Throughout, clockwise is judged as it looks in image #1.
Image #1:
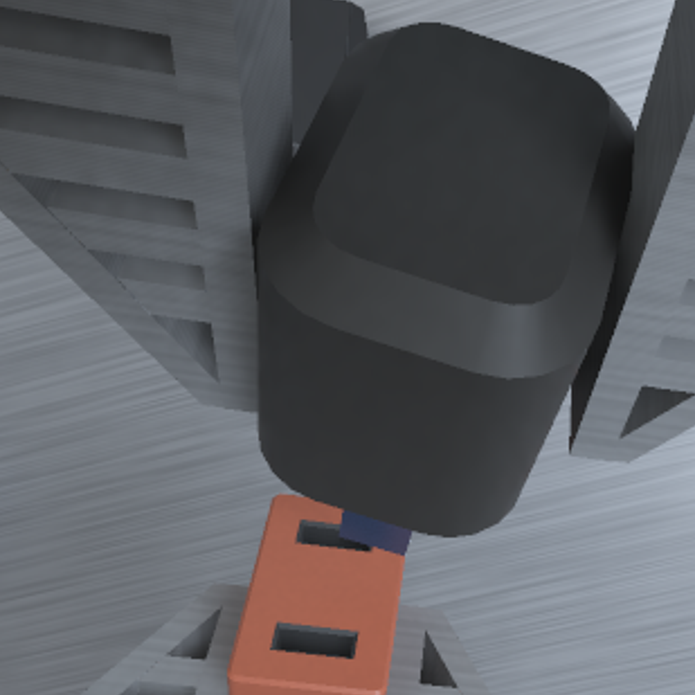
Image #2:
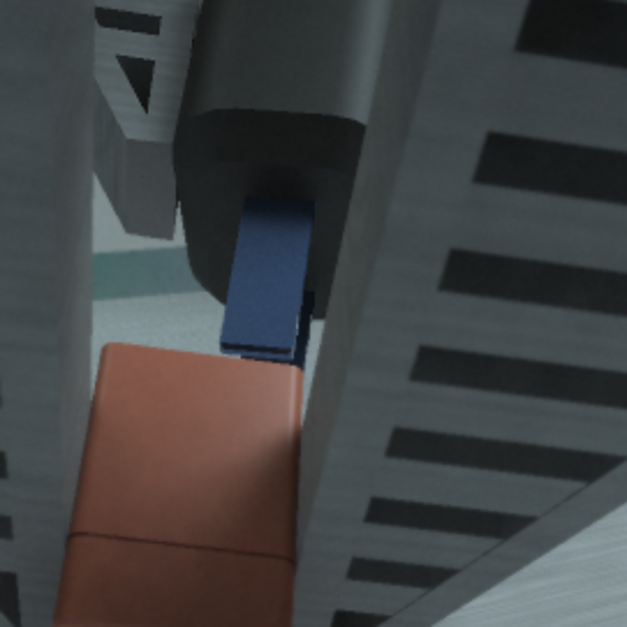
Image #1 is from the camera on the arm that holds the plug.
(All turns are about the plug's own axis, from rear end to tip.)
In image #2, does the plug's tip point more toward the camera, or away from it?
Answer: Toward

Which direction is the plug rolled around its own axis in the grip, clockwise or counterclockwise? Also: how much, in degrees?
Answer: Clockwise, 9 degrees
